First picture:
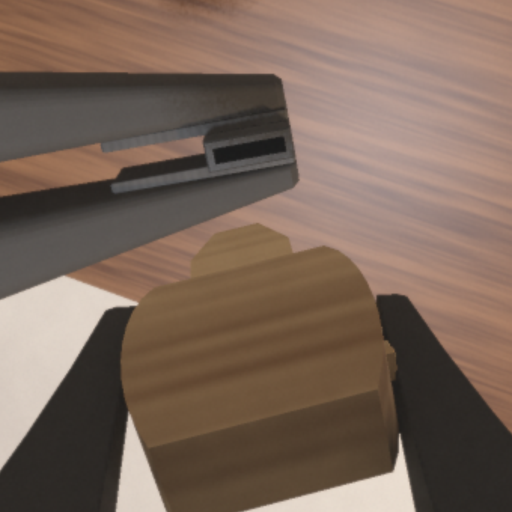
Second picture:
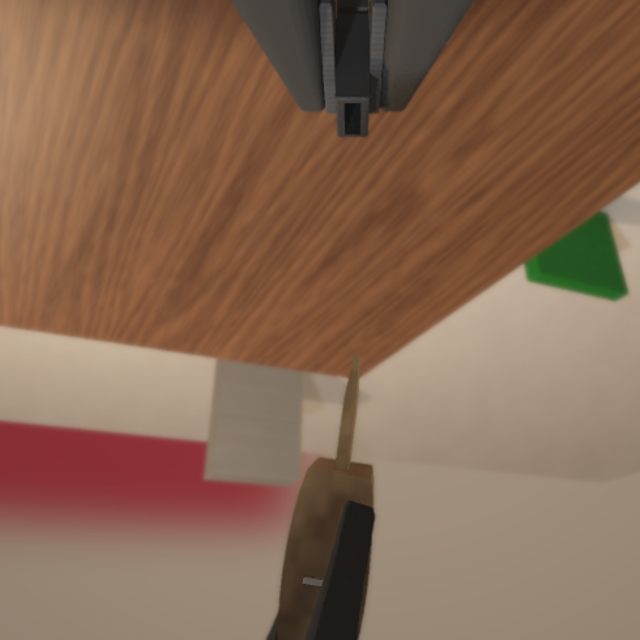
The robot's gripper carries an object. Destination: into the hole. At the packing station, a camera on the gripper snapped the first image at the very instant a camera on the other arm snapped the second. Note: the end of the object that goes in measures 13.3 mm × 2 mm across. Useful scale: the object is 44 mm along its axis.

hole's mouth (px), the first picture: (249, 150)
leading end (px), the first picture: (237, 231)
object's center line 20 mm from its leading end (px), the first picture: (250, 310)
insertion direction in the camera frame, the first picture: [-0.05, -0.28, 0.96]
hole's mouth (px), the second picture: (352, 119)
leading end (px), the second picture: (357, 356)
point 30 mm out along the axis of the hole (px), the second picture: (352, 265)
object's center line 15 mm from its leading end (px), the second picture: (345, 447)
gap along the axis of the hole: 46.5 mm
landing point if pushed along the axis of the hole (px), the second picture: (356, 116)
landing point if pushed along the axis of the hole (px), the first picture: (242, 147)
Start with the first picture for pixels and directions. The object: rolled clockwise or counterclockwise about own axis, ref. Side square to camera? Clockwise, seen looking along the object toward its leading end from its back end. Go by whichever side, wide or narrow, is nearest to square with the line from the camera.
counterclockwise
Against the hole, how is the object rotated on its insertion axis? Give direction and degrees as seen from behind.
Anticlockwise 2°
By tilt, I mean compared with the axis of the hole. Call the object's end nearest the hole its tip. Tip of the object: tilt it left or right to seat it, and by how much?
Right by 6°
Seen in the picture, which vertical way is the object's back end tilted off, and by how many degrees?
Down, 7°
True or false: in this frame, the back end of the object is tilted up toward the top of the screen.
False
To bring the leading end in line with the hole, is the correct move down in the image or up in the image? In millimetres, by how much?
0.5 mm down
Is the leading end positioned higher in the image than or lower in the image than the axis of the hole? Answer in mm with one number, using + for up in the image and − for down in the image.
+0.5
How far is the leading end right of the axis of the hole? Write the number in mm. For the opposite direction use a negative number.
-1.4
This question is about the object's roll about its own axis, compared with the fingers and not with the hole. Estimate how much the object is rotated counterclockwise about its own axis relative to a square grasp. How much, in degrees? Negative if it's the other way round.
+10
